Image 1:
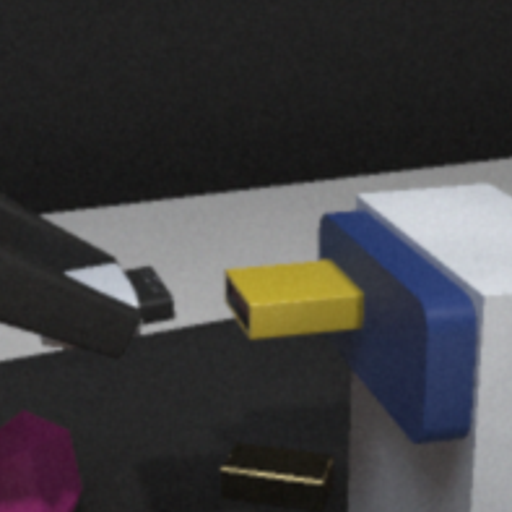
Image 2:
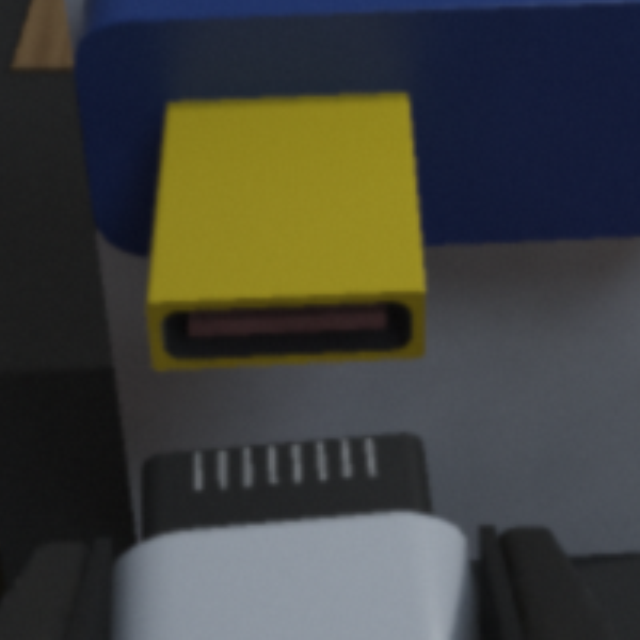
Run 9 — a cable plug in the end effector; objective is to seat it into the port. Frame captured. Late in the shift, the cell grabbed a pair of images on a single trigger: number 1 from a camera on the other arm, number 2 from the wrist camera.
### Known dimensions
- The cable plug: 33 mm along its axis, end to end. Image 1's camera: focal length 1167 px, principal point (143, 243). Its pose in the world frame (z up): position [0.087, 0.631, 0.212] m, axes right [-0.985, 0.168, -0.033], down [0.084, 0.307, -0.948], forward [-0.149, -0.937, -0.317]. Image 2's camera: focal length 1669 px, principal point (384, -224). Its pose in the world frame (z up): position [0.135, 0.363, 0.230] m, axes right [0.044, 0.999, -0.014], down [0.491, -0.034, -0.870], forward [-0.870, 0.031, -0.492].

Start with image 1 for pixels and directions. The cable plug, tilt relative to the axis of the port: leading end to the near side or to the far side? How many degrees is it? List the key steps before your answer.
If it were straight, the cable plug would be seen about 81° from end-on
It's seen about 79° from end-on
Its tail end leans 81 - 79 = 2° to the near side, so its leading end points to the far side
Answer: 2 deg to the far side

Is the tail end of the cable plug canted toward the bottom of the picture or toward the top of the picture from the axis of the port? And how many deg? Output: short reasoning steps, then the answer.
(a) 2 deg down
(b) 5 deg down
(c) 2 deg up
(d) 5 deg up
Leading end at (162, 291)
10 mm back along its center line: (124, 298)
If it were straight, that would be at (124, 295)
The difference has a component of 3.6 px toward the bottom of the picture
At about 3.95 px/mm, that's 3.6 / 3.95 = 0.9 mm
Its tail end leans asin(0.9 / 10) = 5° that way, so its leading end points toward the top of the picture
Answer: b

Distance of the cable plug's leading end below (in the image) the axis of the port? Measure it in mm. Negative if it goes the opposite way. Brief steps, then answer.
Leading end at (162, 291), port at (237, 303)
Gap along the axis ≈ 19.5 mm
Pushed straight in, it lands at (236, 284)
Its miss has a component of 18.3 px toward the top of the picture
Scale that way ≈ 3.89 px/mm
Offset = 18.3 / 3.89 = 4.7 mm
Answer: -4.7

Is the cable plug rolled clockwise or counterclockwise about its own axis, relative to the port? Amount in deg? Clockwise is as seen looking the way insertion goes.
1 deg clockwise
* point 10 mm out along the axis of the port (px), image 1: (199, 306)
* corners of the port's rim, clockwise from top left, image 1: (225, 274), (249, 307), (249, 333), (225, 298)
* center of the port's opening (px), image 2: (287, 331)
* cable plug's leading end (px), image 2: (284, 464)
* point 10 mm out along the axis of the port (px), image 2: (286, 414)
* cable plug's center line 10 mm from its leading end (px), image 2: (290, 573)
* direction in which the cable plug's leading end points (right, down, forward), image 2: [-0.10, -0.55, 0.83]
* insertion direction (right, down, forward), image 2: [-0.04, -0.49, 0.87]
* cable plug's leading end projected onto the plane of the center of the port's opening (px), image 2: (285, 294)
